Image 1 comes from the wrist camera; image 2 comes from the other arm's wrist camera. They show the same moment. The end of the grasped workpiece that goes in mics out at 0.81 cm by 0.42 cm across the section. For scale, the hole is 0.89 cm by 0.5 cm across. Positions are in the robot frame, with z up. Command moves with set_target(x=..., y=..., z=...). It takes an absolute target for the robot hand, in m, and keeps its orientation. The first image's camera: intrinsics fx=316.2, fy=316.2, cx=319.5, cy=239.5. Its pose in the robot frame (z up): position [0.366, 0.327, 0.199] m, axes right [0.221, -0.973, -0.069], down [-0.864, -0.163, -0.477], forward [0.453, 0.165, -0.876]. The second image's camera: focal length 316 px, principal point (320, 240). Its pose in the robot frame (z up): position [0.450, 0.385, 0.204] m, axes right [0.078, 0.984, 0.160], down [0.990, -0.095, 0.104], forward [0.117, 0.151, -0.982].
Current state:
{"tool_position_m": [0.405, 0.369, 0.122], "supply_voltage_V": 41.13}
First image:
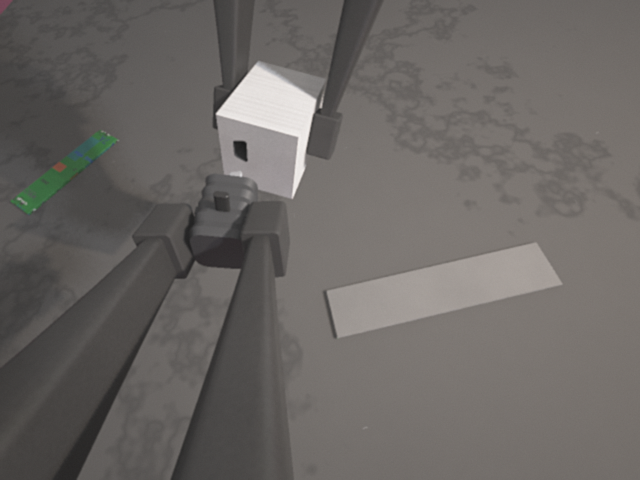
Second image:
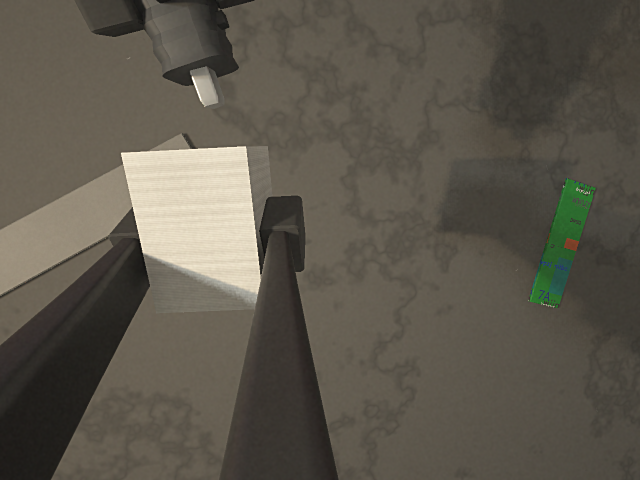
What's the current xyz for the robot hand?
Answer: [0.405, 0.369, 0.122]

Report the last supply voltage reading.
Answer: 41.13 V
